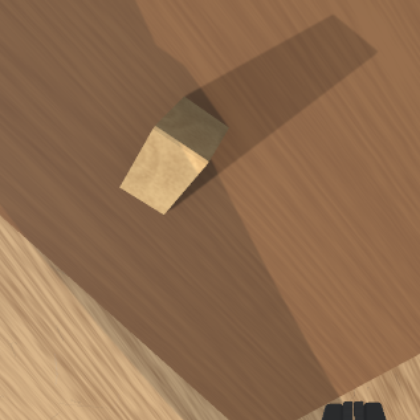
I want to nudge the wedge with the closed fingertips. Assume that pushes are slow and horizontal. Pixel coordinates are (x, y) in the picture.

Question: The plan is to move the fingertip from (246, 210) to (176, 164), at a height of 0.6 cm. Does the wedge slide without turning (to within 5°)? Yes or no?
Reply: No
